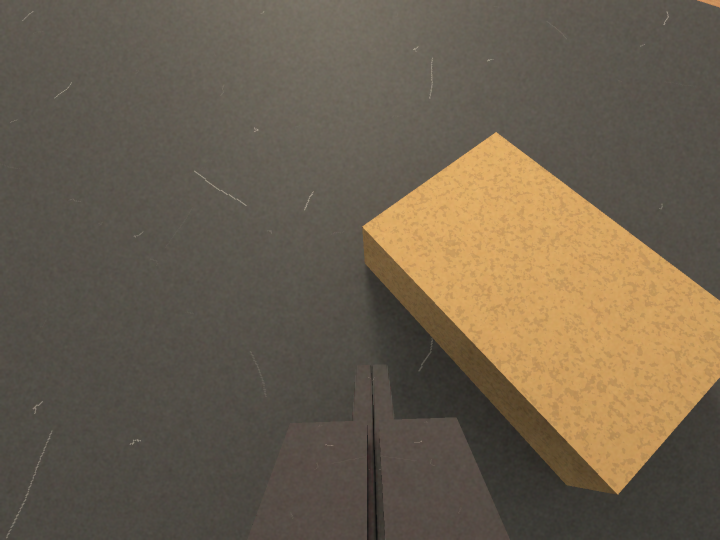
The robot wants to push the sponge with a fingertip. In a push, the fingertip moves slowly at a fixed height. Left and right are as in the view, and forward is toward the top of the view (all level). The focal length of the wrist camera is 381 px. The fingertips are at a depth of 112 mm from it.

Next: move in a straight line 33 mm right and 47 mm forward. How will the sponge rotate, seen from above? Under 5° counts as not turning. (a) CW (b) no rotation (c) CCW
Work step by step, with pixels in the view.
The push goes from (373, 399) to (467, 256).
In the view, it goes mostly up.
The center of mass is at (527, 291). Projected to the push's height, it's at (522, 296).
The push's line passes left of the center of mass.
Pushing up, left of the center of mass, turns it clockwise.
Answer: a
